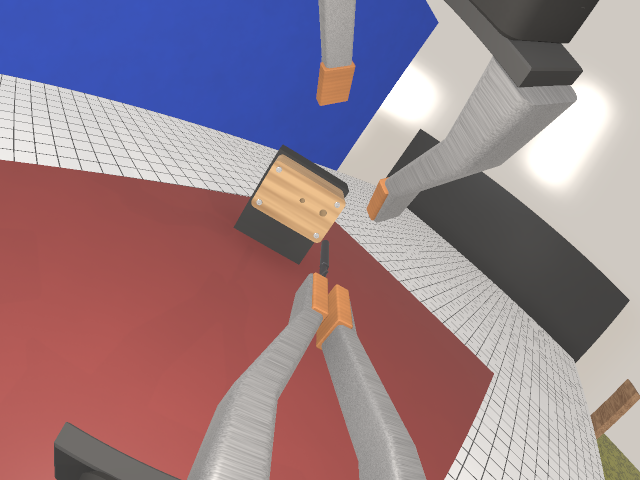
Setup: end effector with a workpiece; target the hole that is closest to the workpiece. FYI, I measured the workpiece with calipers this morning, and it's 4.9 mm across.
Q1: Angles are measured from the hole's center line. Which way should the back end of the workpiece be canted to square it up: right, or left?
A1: It should be canted right.
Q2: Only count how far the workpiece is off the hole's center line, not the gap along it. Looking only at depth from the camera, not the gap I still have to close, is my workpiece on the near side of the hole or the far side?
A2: It's on the far side.
